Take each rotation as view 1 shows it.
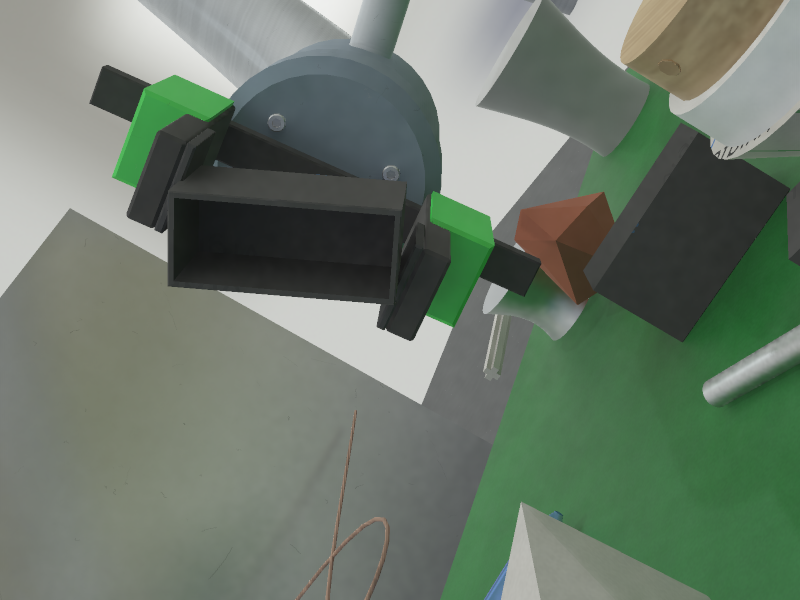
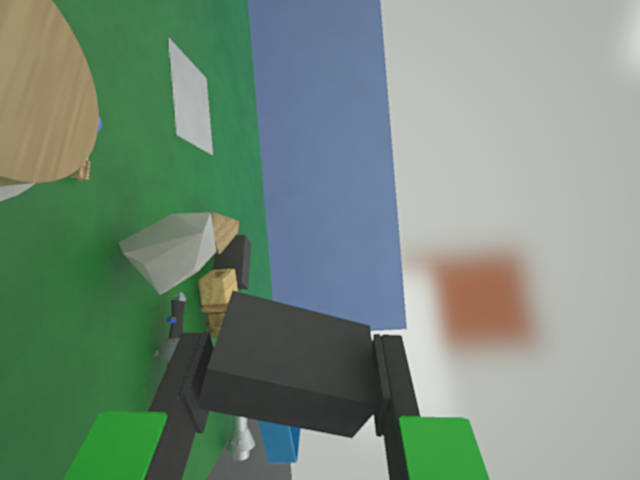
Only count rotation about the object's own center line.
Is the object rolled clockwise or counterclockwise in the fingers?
Counterclockwise
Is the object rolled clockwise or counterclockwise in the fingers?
Counterclockwise
